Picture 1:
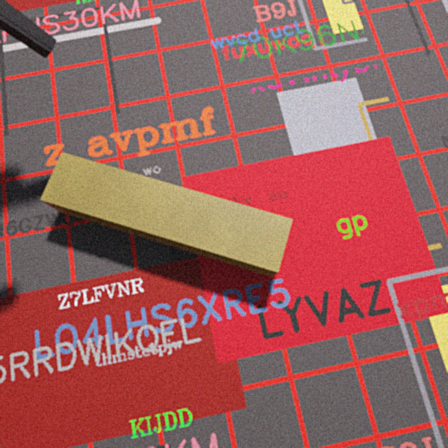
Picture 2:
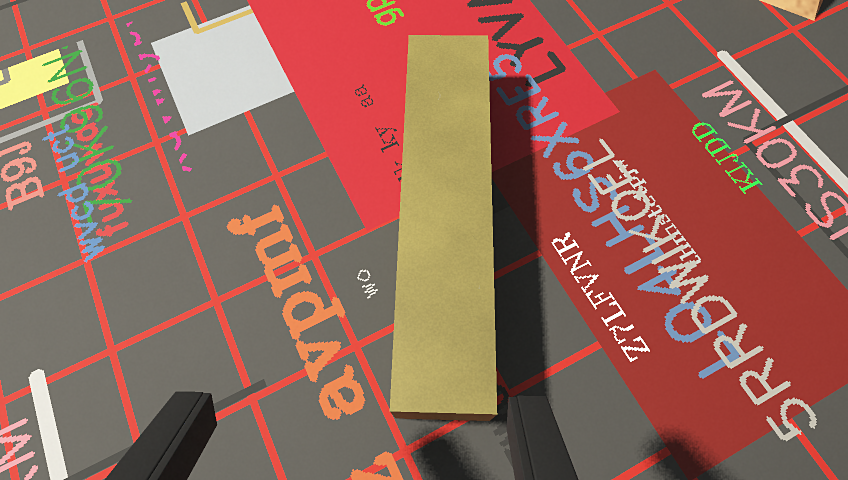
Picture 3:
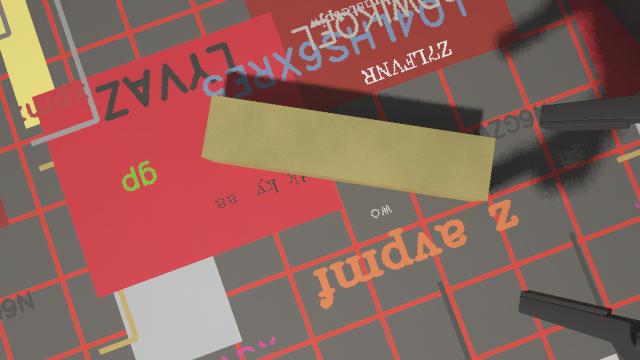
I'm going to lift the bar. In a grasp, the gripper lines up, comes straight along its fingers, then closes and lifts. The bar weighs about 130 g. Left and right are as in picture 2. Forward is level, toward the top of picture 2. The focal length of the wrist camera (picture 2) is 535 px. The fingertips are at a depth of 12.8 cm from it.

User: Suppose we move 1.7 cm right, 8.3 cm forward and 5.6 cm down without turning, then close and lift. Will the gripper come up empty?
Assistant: No.

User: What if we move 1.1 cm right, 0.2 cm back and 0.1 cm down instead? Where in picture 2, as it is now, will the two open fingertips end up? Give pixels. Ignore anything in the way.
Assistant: [260, 417] and [553, 421]

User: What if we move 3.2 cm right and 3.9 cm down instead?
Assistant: [365, 420] and [596, 423]

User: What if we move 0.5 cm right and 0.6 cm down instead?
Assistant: [242, 410] and [523, 414]

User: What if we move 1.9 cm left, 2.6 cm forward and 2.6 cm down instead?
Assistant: [199, 328] and [428, 331]

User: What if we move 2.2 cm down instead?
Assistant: [244, 416] and [497, 419]

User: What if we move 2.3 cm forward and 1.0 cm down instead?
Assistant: [241, 325] and [497, 328]
